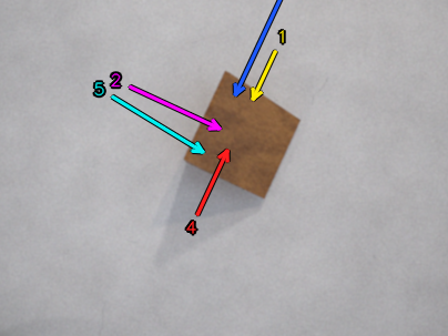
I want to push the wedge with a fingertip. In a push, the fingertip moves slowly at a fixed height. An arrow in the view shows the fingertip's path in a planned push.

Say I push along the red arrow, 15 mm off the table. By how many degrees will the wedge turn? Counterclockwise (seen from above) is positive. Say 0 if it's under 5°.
0

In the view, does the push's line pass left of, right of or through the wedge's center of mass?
Through it

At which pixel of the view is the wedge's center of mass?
(234, 134)

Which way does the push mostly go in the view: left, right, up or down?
up

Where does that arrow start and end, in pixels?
From (197, 214) to (227, 151)
